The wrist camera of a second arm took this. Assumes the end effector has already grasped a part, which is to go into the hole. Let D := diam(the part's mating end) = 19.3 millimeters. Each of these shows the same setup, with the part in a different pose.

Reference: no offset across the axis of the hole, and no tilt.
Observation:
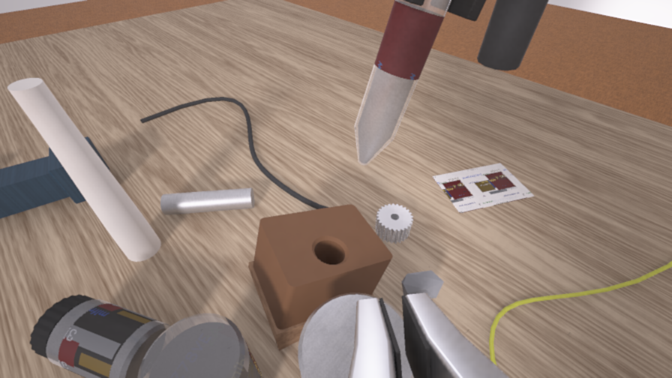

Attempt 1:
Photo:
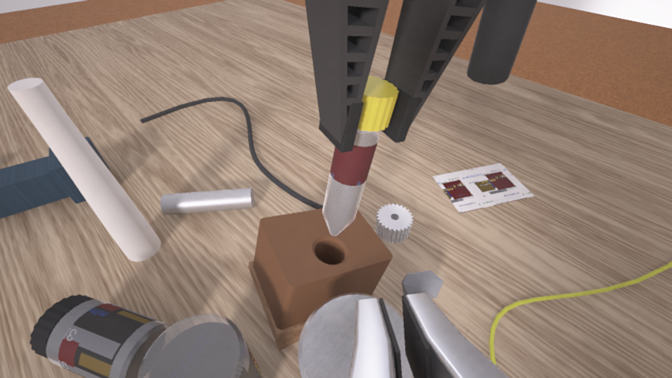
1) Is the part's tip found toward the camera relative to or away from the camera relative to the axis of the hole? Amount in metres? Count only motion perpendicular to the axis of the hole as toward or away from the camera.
Away, 0.0033 m
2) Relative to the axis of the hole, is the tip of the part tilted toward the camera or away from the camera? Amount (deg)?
Away, 4°
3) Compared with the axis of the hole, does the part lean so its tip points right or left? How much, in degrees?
Right, 4°
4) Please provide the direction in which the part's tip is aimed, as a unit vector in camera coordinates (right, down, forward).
[-0.17, 0.75, 0.64]

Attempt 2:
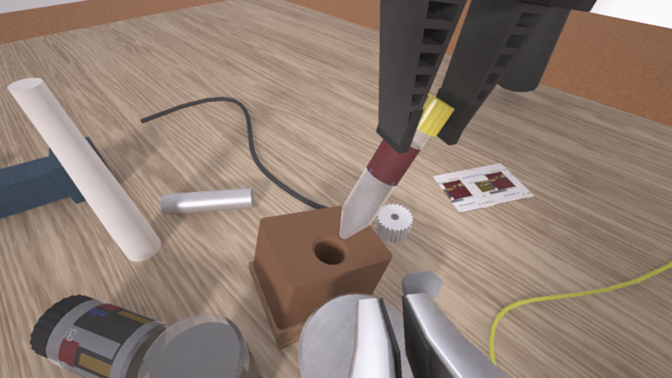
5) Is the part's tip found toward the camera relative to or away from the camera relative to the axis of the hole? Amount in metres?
Away, 0.0030 m
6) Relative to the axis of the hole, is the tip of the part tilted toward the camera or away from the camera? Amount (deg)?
Toward, 10°
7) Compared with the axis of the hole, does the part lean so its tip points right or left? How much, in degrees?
Left, 10°
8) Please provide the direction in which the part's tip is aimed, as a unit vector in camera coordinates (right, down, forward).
[-0.45, 0.78, 0.43]

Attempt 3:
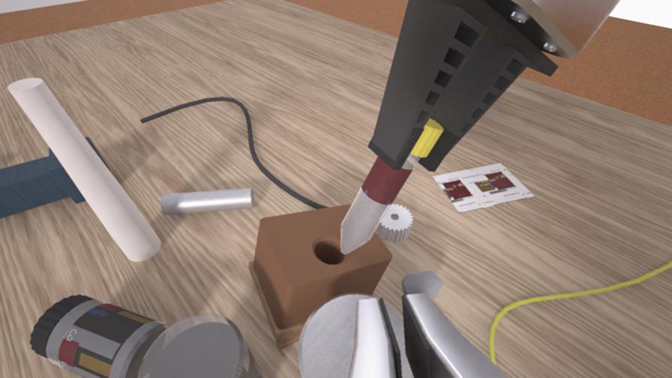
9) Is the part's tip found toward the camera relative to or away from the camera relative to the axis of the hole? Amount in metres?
Away, 0.0025 m
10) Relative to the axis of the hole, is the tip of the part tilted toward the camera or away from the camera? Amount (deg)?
Toward, 8°
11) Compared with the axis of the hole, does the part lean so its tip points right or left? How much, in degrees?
Left, 7°
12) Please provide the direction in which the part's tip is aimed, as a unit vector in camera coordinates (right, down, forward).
[-0.40, 0.79, 0.48]

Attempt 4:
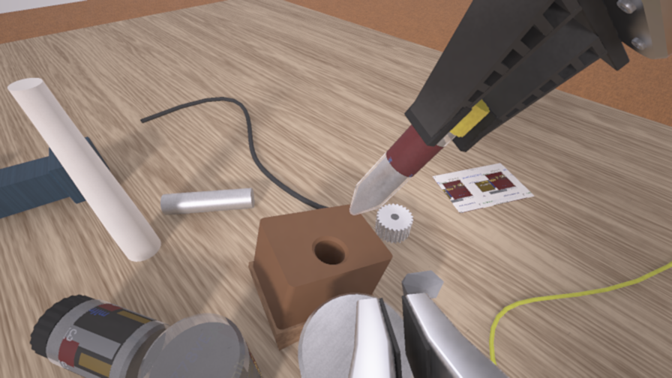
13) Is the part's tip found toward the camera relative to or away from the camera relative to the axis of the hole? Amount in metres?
Away, 0.0157 m
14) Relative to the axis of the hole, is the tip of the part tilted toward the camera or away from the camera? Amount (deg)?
Away, 2°
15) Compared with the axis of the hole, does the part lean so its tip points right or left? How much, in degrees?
Left, 18°
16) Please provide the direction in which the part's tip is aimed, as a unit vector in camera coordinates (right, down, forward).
[-0.53, 0.60, 0.60]

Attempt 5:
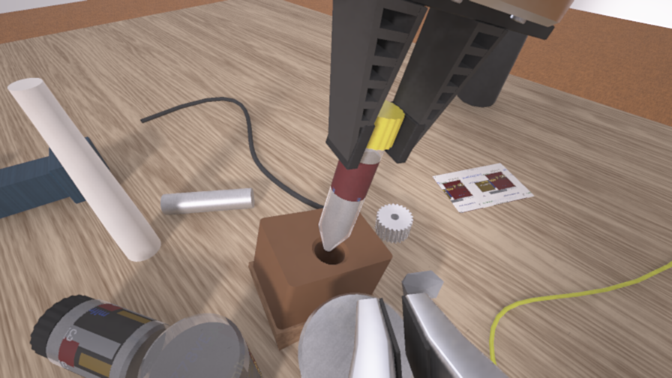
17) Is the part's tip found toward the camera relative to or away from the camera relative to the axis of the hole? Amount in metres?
Toward, 0.0021 m
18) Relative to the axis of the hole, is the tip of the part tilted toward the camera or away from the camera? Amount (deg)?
0°
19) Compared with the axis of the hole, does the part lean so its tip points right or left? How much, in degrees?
0°
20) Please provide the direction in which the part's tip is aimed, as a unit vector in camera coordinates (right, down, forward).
[-0.26, 0.77, 0.59]
